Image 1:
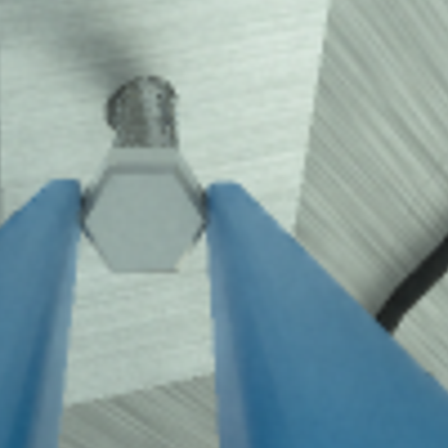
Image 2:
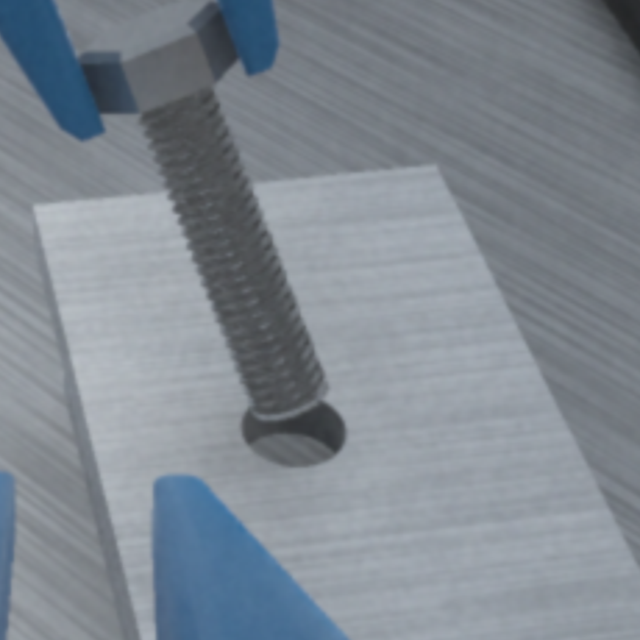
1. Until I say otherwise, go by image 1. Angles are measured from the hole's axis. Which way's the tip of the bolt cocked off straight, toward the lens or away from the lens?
Away
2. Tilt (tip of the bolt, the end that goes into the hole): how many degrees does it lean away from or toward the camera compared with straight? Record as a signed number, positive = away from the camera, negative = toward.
29°
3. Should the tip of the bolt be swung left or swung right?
It should be swung left.
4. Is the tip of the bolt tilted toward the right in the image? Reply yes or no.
yes
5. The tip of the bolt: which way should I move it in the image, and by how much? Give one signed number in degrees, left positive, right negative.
8°
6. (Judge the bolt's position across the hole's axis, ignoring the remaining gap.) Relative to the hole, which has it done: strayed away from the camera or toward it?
toward
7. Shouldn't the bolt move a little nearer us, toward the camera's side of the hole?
No
